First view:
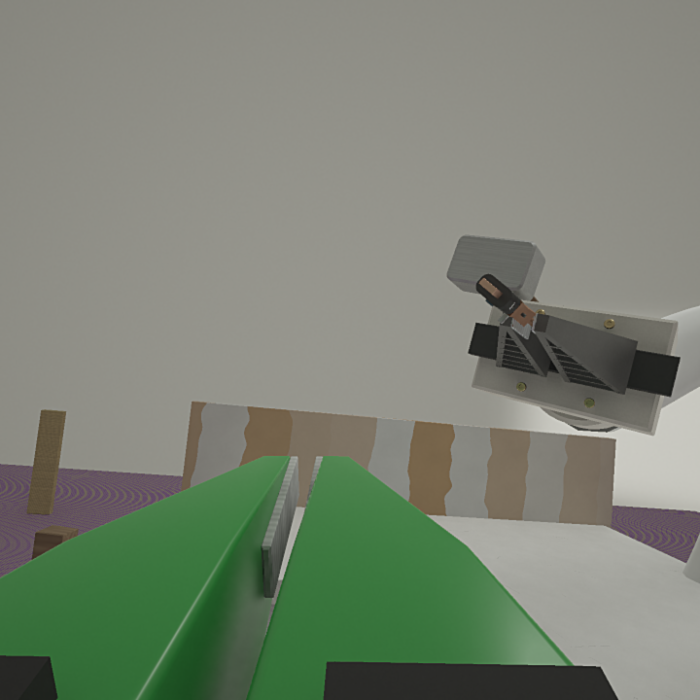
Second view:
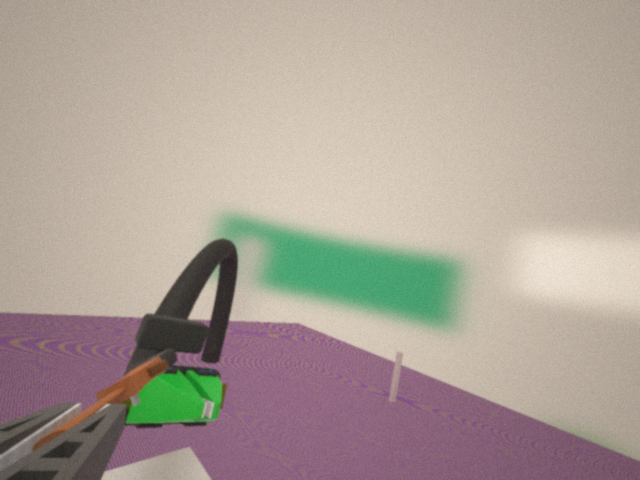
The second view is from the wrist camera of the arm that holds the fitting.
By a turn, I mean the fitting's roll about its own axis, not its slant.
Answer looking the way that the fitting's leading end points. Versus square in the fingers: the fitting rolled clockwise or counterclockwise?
counterclockwise
